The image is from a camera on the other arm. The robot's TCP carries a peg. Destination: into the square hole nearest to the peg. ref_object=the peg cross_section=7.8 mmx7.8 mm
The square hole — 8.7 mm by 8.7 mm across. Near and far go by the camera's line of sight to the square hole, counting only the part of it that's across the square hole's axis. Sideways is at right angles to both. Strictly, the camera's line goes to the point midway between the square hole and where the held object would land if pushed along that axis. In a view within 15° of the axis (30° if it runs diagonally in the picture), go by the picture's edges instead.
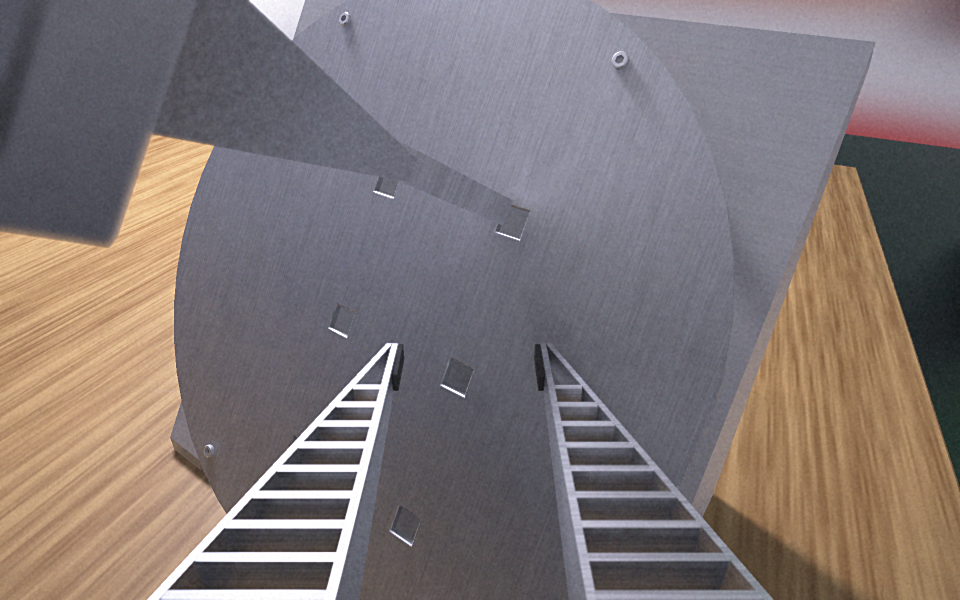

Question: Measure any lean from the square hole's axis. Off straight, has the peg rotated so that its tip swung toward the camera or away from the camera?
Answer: Toward the camera
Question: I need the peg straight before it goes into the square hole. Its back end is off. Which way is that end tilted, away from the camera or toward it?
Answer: Away from the camera.
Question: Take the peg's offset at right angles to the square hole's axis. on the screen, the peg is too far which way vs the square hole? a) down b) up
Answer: b
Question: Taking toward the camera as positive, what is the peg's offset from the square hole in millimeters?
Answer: -3.8 mm
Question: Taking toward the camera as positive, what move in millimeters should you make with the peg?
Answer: 3.8 mm
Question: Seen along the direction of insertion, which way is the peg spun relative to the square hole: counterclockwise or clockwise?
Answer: It's spun clockwise.
